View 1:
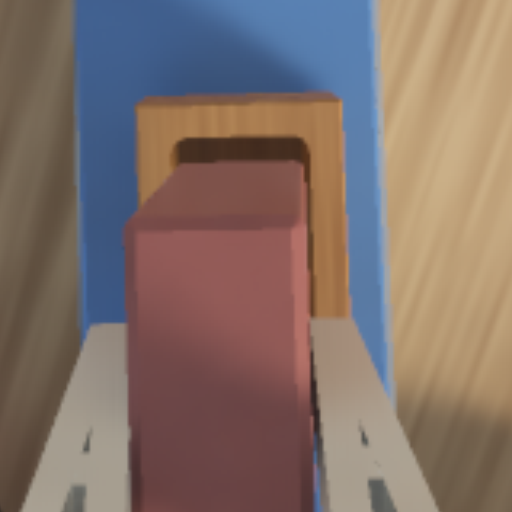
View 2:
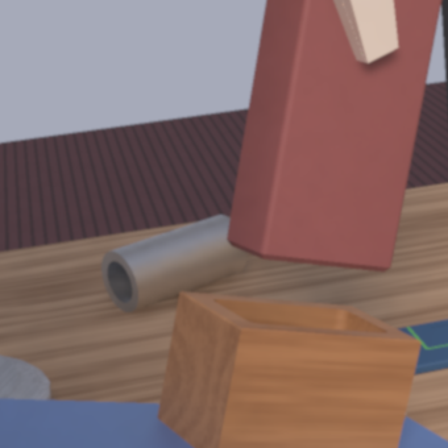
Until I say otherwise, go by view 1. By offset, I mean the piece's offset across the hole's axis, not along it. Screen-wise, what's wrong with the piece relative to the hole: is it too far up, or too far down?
It's too far down on the screen.
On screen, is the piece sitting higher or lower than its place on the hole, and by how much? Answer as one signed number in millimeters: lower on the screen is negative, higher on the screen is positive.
-1 mm
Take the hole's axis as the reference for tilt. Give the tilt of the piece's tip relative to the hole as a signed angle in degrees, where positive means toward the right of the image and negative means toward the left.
+2°
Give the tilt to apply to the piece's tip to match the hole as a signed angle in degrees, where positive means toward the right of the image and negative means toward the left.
-2°
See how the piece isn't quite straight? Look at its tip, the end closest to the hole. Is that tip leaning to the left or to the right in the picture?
Right
